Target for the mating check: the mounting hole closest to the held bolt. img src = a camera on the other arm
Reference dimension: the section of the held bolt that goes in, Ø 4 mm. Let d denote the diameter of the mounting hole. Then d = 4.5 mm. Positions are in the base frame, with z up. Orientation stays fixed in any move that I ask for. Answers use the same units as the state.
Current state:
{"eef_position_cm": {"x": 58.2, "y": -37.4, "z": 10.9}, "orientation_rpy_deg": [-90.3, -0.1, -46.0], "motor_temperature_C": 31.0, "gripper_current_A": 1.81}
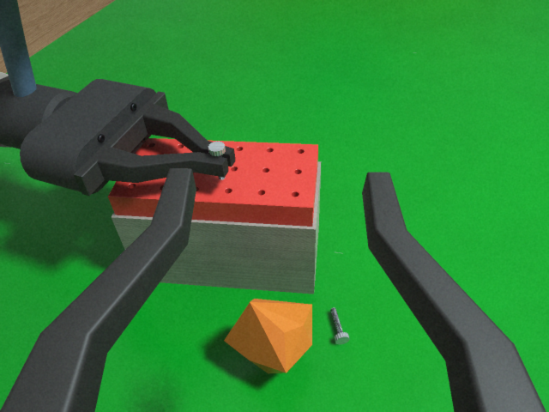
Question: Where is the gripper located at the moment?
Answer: {"x": 58.2, "y": -37.4, "z": 10.9}
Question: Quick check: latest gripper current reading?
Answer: 1.81 A
